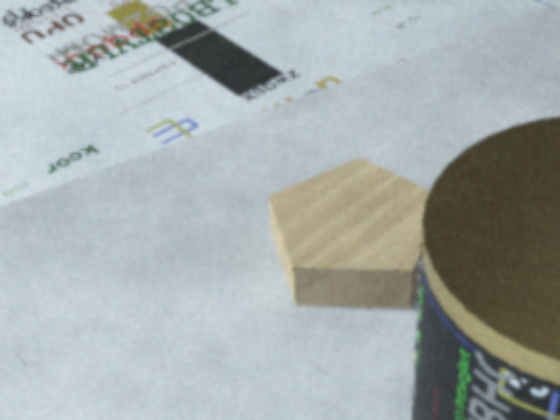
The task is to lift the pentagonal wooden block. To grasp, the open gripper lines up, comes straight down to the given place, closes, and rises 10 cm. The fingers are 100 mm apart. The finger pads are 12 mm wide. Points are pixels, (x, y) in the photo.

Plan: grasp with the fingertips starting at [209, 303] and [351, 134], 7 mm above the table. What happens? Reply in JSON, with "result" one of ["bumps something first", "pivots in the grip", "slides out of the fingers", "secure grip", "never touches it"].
{"result": "slides out of the fingers"}
